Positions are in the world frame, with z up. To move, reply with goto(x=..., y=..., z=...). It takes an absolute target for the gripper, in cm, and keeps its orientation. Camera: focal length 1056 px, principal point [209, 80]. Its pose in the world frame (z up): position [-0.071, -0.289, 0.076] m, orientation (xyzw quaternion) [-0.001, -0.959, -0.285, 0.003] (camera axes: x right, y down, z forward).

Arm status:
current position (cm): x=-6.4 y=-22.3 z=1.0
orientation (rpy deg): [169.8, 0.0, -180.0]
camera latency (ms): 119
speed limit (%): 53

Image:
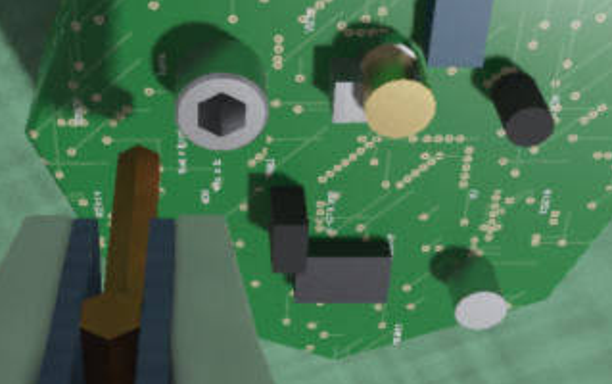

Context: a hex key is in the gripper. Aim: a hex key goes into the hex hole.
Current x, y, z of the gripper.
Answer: x=-6.4 y=-22.3 z=1.0
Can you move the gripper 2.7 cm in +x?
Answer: goto(x=-3.7, y=-22.3, z=1.0)
